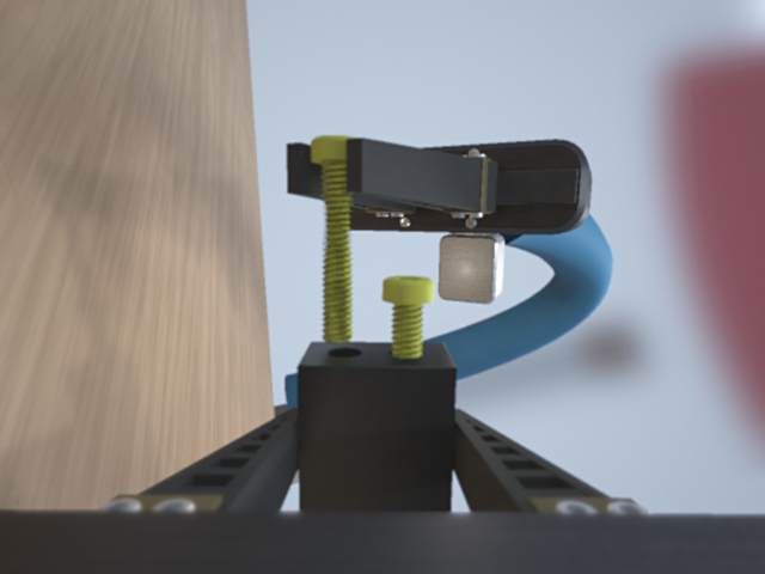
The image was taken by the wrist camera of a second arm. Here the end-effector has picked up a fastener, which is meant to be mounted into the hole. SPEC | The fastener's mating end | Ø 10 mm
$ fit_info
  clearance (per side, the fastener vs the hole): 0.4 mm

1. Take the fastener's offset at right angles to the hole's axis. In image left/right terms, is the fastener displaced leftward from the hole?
Yes
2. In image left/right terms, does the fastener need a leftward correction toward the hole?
No
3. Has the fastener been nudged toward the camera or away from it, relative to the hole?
Away from it
